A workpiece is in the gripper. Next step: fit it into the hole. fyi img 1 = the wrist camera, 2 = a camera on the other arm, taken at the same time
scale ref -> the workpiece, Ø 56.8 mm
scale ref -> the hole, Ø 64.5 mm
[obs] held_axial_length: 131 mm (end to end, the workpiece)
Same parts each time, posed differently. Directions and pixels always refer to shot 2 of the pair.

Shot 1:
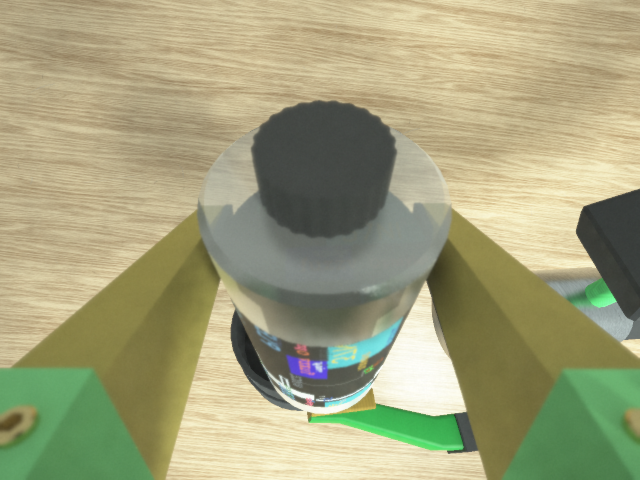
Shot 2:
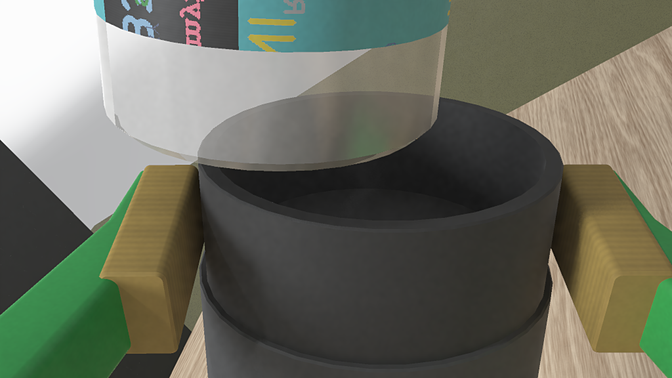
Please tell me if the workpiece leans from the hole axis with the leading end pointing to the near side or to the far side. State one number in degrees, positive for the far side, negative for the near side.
1

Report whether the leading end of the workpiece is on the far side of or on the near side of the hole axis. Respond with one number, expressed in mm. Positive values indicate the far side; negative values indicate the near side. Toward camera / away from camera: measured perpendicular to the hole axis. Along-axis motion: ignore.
-12

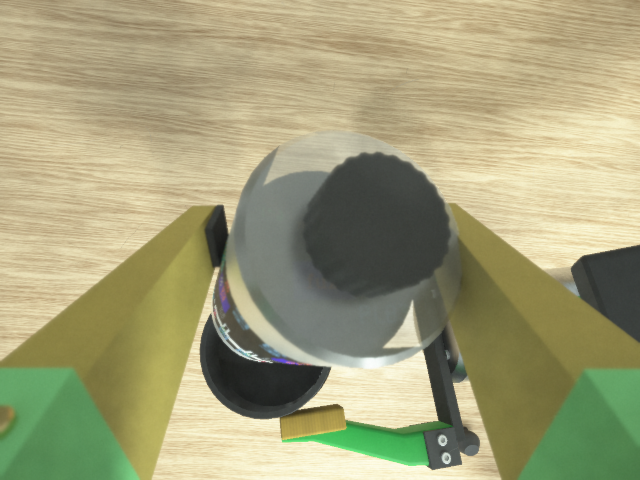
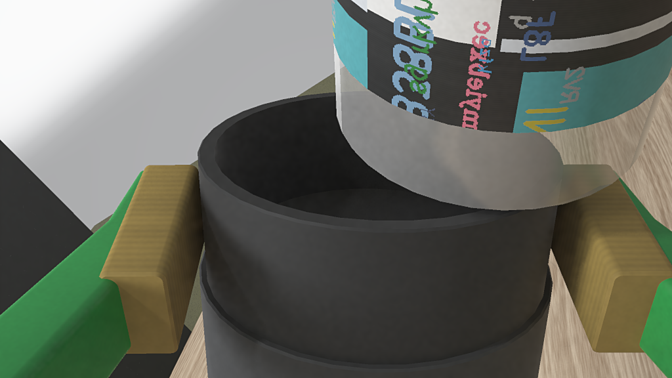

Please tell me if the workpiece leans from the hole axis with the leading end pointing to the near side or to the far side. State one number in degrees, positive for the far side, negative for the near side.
19

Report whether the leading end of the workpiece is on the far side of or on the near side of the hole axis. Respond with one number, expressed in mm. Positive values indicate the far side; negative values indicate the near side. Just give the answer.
-1

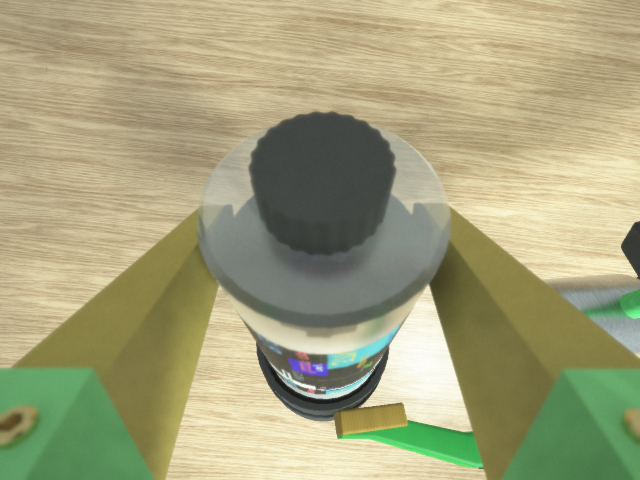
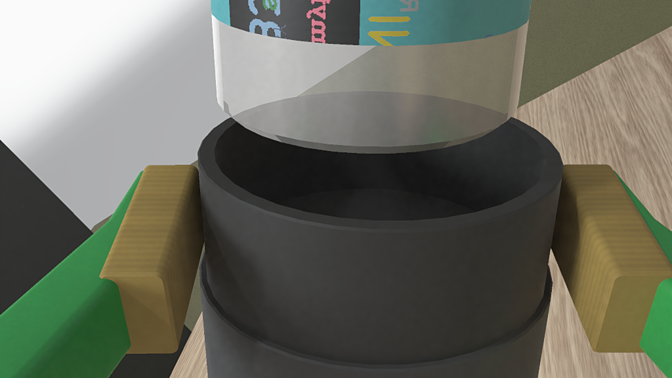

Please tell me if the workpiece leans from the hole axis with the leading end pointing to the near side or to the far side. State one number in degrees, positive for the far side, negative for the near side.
0

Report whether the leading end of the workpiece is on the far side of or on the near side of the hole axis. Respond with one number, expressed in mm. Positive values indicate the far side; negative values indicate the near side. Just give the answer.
0

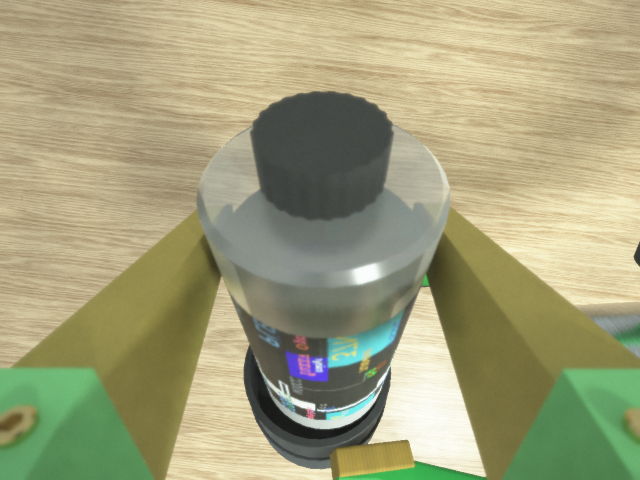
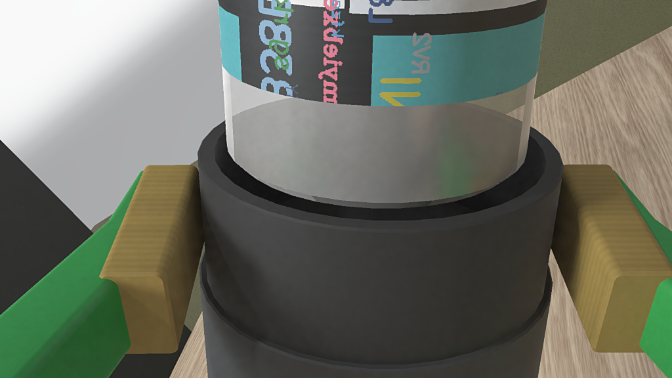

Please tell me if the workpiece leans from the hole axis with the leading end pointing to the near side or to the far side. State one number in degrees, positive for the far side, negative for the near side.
0

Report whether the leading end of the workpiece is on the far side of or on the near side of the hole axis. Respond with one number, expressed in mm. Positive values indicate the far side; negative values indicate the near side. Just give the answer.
-3

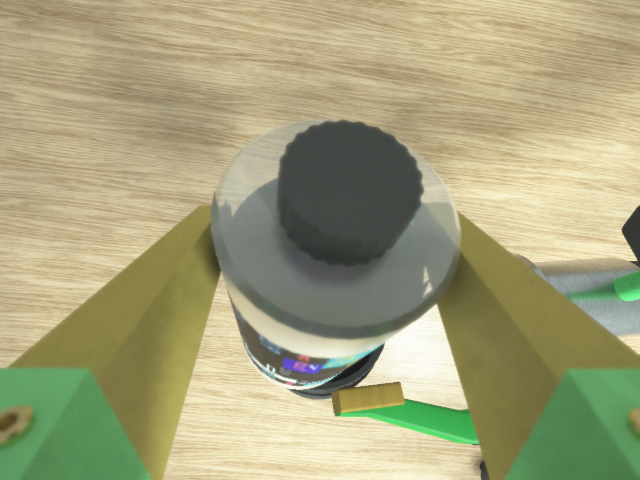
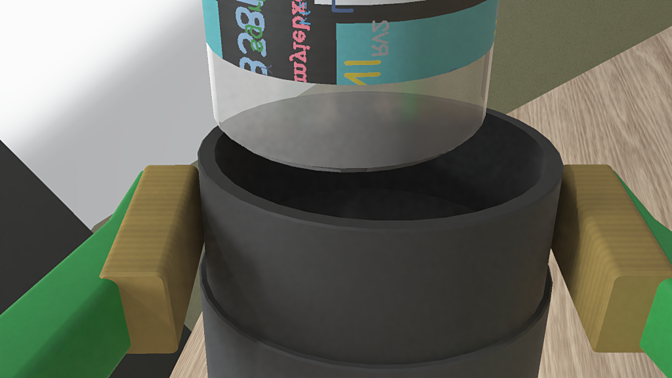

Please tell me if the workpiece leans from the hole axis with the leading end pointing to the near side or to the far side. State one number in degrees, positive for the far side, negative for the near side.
6

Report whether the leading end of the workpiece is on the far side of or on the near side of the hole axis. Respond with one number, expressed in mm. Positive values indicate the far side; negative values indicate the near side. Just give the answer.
12
